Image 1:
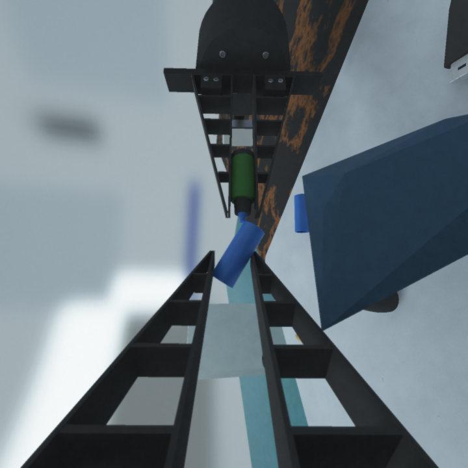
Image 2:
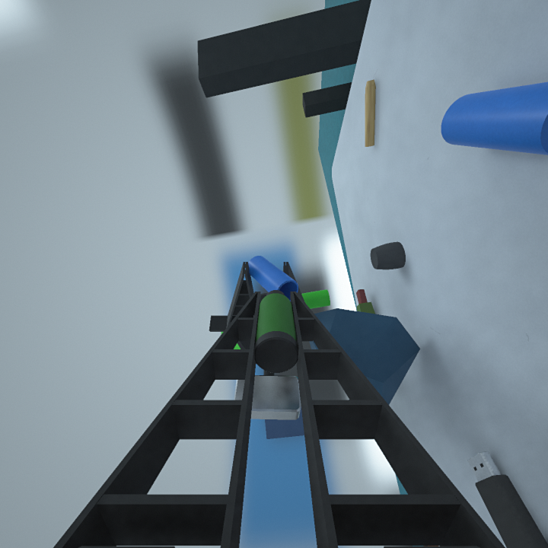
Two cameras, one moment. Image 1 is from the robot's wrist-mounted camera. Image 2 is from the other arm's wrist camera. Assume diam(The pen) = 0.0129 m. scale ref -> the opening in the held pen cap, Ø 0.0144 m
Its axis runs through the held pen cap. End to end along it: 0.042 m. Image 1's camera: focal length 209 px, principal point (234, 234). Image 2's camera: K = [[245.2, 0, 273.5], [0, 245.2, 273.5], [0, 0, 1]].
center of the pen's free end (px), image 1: (242, 222)
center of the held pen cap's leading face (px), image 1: (253, 227)
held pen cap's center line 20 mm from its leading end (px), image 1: (238, 252)
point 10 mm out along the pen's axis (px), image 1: (242, 235)
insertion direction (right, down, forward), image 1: [0.01, -0.95, 0.31]
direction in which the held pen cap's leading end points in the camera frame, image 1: [0.52, -0.84, 0.18]
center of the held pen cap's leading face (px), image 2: (287, 292)
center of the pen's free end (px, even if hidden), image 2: (275, 293)
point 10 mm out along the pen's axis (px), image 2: (275, 286)
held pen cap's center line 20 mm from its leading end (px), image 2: (271, 278)
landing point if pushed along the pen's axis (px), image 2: (288, 295)
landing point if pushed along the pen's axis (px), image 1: (253, 221)

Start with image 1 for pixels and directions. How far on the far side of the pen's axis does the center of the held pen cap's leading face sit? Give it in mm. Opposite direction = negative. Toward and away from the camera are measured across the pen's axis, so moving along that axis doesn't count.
-0.3

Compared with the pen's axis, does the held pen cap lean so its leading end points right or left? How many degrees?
31 degrees right

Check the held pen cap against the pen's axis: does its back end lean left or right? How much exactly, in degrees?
31 degrees left

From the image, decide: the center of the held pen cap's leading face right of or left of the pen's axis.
right

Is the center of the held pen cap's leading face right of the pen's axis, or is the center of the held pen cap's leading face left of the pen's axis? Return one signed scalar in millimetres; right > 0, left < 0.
7.7

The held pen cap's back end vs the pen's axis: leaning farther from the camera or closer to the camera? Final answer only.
farther

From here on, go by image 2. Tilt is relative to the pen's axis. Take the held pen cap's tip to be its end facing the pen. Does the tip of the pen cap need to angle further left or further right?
Further left

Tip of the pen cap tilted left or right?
Right
